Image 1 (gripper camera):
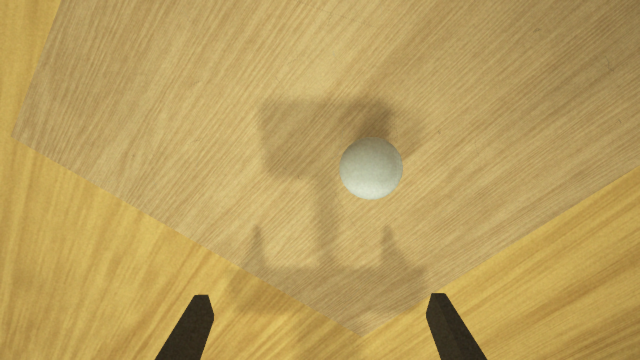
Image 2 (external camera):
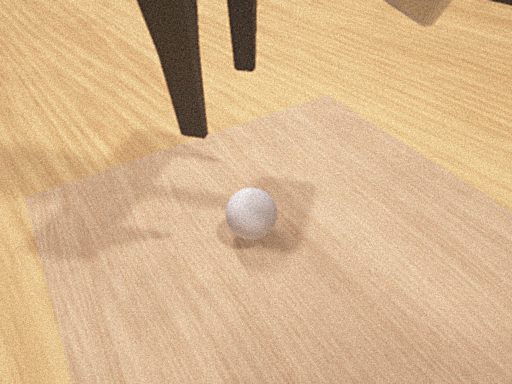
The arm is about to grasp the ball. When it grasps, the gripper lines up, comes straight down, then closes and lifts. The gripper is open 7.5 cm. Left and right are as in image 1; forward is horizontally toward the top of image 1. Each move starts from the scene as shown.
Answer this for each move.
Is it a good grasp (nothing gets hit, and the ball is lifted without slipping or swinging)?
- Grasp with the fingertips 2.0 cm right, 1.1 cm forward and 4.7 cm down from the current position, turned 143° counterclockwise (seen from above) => No
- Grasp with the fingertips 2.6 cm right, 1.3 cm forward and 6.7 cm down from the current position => Yes
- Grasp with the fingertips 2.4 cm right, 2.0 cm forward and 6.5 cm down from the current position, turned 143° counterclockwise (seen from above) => Yes
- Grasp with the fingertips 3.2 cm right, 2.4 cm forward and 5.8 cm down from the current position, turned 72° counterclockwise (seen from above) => Yes
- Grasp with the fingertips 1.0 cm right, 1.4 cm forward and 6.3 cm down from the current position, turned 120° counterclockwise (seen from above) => No
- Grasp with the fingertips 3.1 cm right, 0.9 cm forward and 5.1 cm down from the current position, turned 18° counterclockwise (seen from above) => No
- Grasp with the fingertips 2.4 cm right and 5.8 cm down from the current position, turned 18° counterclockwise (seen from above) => No
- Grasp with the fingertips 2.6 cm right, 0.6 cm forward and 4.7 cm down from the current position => No
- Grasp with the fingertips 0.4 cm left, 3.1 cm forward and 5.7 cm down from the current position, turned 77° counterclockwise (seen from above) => No
